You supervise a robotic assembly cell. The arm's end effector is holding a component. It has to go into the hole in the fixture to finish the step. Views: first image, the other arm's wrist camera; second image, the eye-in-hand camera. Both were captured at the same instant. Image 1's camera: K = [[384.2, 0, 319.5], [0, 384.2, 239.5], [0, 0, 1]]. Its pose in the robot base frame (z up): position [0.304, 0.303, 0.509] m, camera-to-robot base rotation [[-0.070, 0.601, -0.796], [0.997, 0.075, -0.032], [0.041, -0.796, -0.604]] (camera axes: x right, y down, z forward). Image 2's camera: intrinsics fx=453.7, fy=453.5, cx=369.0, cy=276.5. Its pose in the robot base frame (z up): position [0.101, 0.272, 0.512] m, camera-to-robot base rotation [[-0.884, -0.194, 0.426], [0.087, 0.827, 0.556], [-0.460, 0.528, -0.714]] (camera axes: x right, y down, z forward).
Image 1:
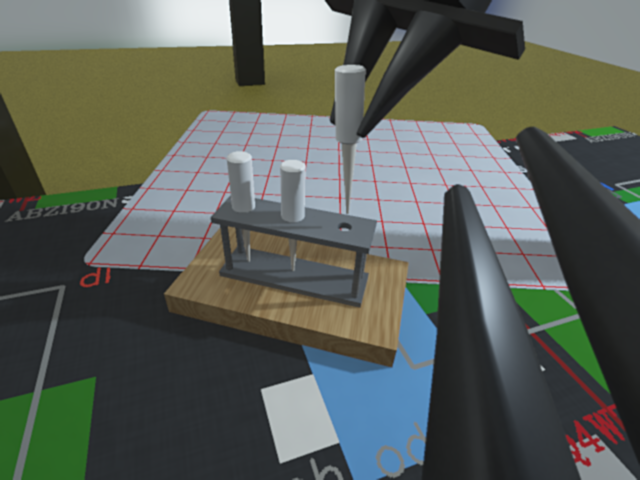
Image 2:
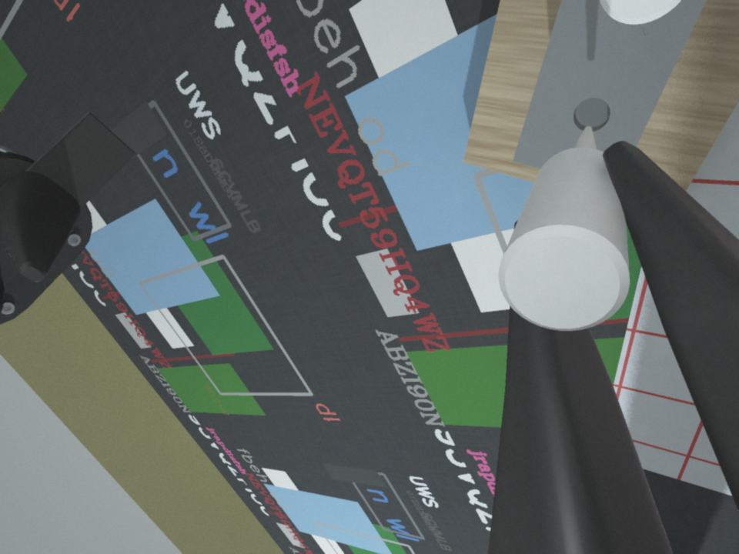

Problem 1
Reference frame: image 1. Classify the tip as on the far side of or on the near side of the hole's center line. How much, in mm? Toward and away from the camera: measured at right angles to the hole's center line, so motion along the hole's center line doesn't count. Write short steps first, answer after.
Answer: Image 1: tip at [347, 213], hole at [344, 226]
Image 2: tip at [588, 129], hole at [591, 115]
Let g be the gap along the axis, d the offset away from image 1's camera, and s the offset to the right in image 1
s ≈ 1.0 mm
In image 1 it looks 8.1 mm out along the axis: 0.82 g + 0.57 d = 8.1
In image 2 it looks 0.6 mm across the axis (right is positive): 0.99 d + 0.17 s = 0.6
Solving: g = 9.6 mm, d = 0.4 mm
=> 0.4 mm to the far side
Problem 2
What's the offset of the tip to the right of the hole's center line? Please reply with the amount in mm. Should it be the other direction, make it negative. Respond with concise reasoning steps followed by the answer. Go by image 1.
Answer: Tip at [347, 213], hole at [344, 226]
Gap along the axis ≈ 9.6 mm
Pushed straight in, it lands at [346, 226]
Its miss has a component of 1.7 px right
Scale that way ≈ 1.61 px/mm
Offset = 1.7 / 1.61 = 1.1 mm
=> 1.1
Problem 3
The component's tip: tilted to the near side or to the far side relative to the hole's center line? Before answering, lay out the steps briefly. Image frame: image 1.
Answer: If it were straight, the component would be seen about 57° from end-on
It's seen about 60° from end-on
Its back end leans 60 - 57 = 3° to the far side, so its tip points to the near side
=> near side
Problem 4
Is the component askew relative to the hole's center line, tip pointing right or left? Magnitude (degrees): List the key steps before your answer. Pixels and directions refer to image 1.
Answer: Tip at [347, 213]
50 mm back along its center line: [349, 132]
If it were straight, that would be at [355, 134]
The difference has a component of 6.7 px left
At about 1.89 px/mm, that's 6.7 / 1.89 = 3.5 mm
Its back end leans asin(3.5 / 50) = 4° that way, so its tip points right
=> 4 degrees right
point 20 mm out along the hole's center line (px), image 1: [347, 198]
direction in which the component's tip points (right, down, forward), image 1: [0.02, 0.83, 0.56]
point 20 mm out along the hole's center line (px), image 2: [582, 137]
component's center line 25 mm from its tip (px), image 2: [583, 155]
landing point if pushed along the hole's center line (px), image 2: [592, 119]
